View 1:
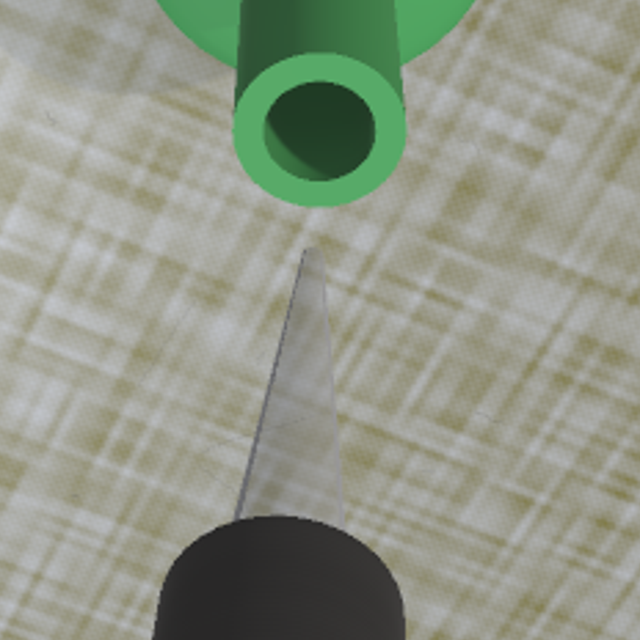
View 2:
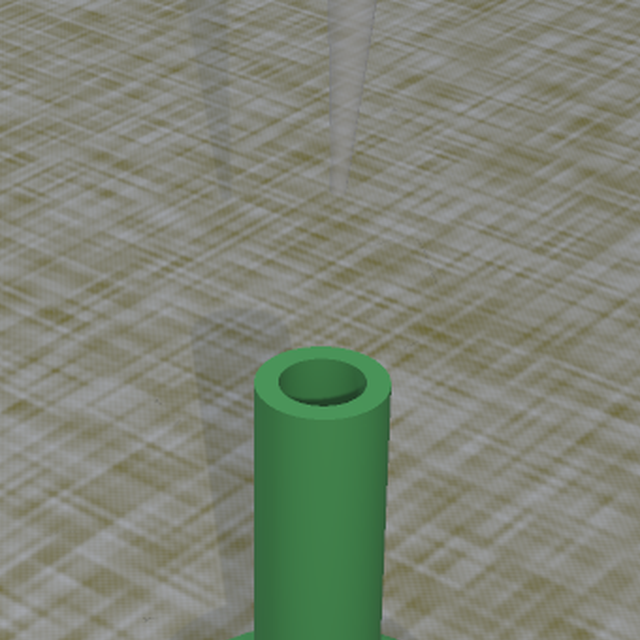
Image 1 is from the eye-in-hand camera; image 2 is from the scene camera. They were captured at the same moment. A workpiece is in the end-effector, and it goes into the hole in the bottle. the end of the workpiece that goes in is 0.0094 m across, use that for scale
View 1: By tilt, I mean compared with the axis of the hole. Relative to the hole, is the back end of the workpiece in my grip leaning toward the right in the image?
No
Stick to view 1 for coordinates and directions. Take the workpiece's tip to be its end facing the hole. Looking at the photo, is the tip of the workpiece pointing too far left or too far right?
It's pointing too far right.
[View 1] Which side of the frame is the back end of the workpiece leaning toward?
Left
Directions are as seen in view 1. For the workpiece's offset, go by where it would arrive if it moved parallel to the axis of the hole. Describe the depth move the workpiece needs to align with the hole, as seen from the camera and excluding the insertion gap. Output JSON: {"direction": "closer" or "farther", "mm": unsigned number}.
{"direction": "farther", "mm": 1.3}
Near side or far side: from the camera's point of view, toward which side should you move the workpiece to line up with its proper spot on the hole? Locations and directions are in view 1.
Far side
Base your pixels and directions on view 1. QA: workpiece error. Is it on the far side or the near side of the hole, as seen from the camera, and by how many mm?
Near side, 1.3 mm
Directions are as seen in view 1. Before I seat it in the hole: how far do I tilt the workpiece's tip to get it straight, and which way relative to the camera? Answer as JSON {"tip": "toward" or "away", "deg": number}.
{"tip": "toward", "deg": 2}
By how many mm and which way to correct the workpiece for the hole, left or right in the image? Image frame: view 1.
0.8 mm right
